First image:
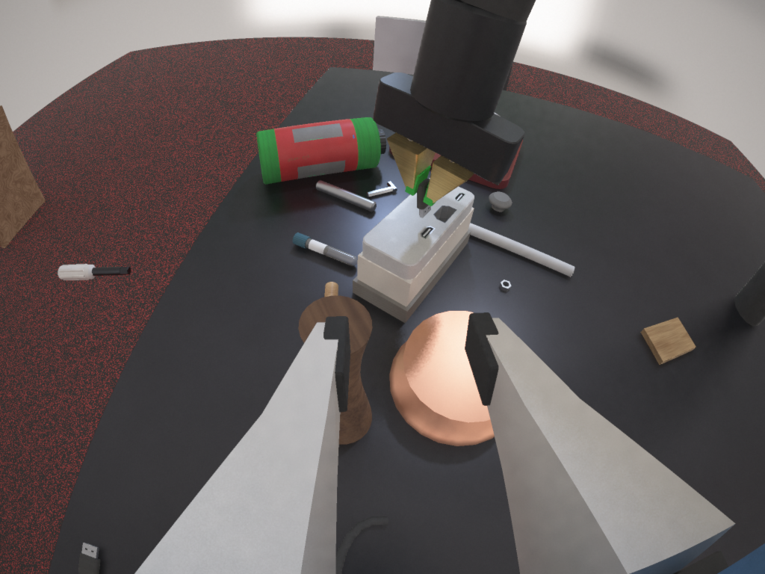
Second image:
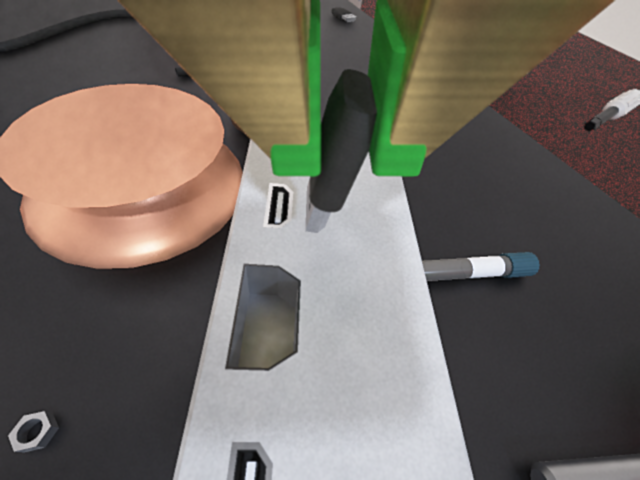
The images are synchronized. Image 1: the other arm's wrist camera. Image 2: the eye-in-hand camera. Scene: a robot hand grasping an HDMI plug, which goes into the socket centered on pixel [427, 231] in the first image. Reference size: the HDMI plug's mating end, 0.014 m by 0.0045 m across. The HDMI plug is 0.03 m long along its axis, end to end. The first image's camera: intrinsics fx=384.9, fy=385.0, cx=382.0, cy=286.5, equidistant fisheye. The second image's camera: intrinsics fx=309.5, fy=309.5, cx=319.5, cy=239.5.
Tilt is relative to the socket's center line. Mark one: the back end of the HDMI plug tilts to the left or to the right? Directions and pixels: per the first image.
left
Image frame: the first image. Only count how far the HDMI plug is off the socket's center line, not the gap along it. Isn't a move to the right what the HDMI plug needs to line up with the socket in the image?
Yes
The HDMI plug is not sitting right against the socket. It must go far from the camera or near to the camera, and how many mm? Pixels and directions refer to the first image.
Near to the camera, by 12.1 mm.
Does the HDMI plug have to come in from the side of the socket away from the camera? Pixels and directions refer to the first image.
Yes
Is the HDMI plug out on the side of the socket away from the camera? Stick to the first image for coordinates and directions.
Yes
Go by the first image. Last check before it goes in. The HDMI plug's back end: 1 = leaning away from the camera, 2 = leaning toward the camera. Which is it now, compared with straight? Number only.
1
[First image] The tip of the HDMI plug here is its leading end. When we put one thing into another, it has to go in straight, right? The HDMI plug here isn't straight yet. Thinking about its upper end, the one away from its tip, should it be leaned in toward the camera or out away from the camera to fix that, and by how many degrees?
In toward the camera, 3 degrees.
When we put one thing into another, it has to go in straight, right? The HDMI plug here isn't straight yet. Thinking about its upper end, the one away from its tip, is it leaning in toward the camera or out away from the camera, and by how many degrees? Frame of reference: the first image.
Out away from the camera, 3 degrees.
